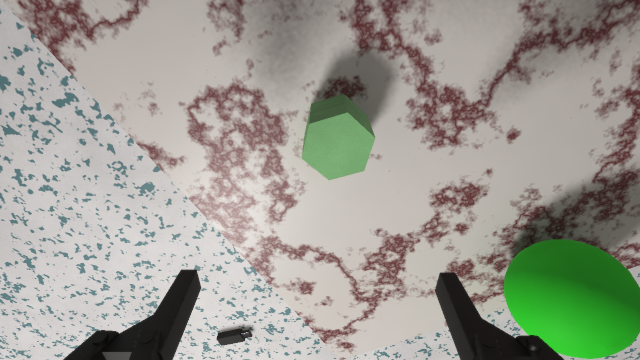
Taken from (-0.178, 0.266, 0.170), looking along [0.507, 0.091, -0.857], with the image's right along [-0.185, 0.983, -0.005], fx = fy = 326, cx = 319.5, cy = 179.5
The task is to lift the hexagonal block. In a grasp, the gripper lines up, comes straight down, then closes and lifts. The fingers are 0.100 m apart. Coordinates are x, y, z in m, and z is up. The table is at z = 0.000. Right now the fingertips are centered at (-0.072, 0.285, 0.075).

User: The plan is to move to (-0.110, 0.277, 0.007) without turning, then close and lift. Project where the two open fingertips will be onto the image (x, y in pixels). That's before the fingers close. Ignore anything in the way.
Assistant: (226, 130) and (412, 132)

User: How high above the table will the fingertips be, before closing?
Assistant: 0.007 m

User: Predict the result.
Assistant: It's held firmly, and lifts cleanly.

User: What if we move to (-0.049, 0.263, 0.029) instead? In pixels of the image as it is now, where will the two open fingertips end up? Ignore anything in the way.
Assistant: (187, 240) and (362, 242)

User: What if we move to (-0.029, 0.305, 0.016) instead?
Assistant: (260, 259) and (415, 261)
